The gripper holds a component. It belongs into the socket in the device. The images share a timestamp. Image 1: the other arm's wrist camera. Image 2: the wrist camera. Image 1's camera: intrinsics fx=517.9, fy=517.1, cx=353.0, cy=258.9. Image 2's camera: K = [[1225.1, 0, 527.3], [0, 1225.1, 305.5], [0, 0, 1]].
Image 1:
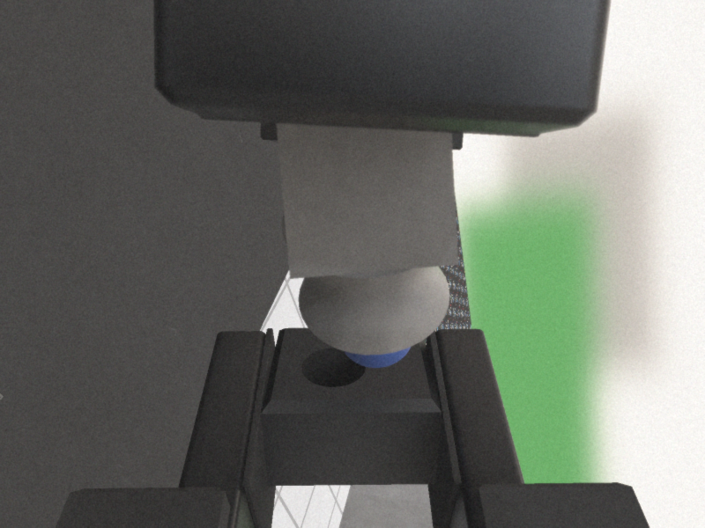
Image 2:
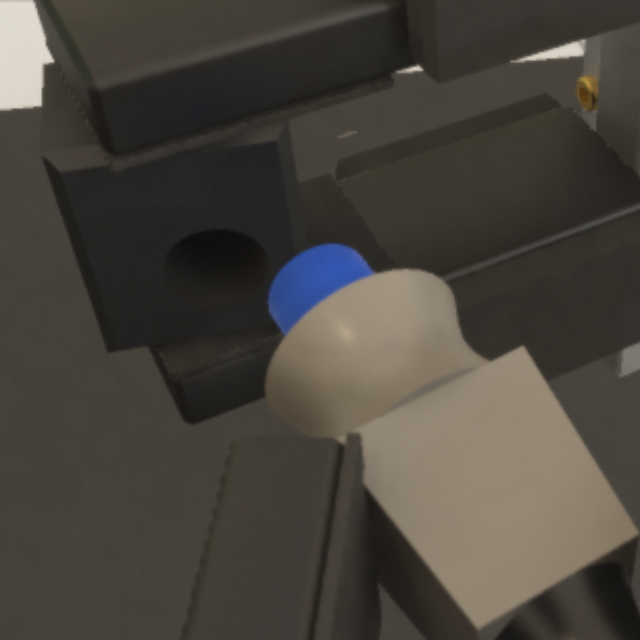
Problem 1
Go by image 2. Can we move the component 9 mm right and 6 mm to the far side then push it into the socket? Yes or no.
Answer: No. That move goes the wrong way. Swing the component's back end 19° left and 4° to the near side, pivoting on its leading end. Move the component 9 mm left and 6 mm to the far side. Then push it straight in.
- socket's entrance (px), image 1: (333, 366)
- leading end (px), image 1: (376, 339)
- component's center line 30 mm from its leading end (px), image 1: (363, 147)
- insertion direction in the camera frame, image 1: [0.00, 0.91, 0.42]
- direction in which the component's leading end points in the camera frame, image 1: [0.07, 0.72, 0.69]
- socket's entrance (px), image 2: (216, 268)
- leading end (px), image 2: (315, 283)
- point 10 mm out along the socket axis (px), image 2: (224, 338)
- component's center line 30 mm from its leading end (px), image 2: (488, 525)
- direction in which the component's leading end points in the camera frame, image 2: [-0.55, -0.64, 0.54]
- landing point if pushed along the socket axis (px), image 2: (299, 206)
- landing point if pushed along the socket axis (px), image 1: (375, 404)
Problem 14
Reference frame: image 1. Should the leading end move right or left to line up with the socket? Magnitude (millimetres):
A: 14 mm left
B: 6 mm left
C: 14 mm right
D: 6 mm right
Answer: B
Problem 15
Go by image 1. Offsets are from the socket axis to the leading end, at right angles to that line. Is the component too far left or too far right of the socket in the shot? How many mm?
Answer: Right, 6 mm
